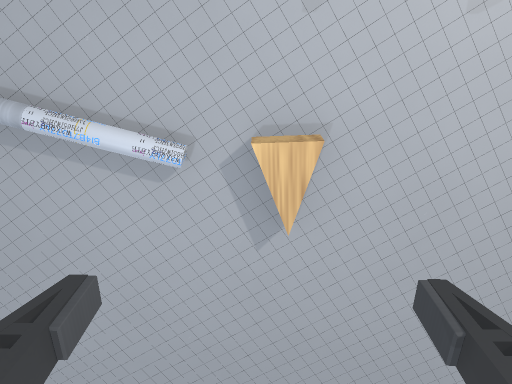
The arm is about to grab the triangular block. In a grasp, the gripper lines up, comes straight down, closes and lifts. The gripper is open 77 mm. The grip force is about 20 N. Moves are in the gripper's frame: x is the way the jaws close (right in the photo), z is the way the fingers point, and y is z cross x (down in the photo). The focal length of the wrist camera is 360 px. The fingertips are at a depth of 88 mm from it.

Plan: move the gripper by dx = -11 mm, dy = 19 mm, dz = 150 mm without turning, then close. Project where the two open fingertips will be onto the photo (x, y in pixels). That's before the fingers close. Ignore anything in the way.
(182, 170) and (300, 171)

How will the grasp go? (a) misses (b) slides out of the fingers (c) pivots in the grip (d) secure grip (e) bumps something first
e
